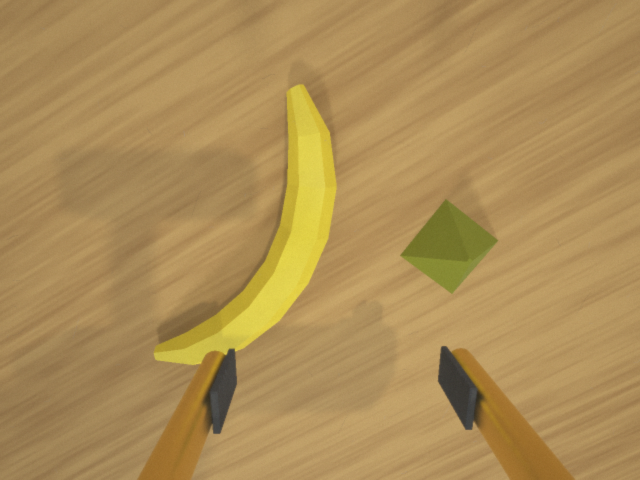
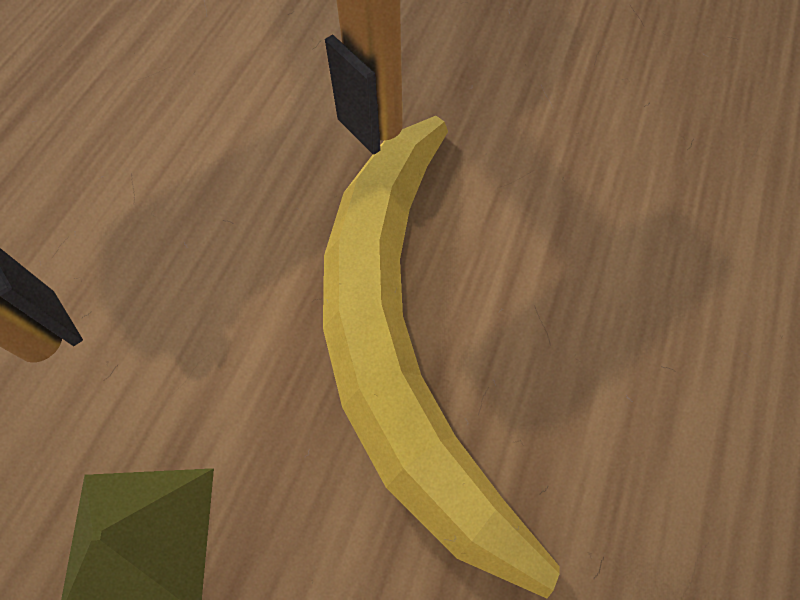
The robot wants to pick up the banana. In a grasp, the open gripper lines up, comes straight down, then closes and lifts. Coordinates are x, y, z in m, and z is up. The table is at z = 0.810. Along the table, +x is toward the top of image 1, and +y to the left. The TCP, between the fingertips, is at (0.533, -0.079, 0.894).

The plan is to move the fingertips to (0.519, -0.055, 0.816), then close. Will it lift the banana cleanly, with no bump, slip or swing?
No.

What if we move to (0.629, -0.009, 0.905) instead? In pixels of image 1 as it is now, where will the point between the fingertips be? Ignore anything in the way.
(95, 87)

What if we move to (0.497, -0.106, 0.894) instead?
(403, 441)

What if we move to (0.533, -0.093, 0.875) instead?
(367, 339)

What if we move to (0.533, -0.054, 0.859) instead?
(281, 322)

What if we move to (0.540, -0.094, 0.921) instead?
(393, 393)

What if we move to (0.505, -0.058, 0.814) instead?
(294, 329)

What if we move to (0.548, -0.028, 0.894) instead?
(201, 330)

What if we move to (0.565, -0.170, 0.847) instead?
(511, 251)
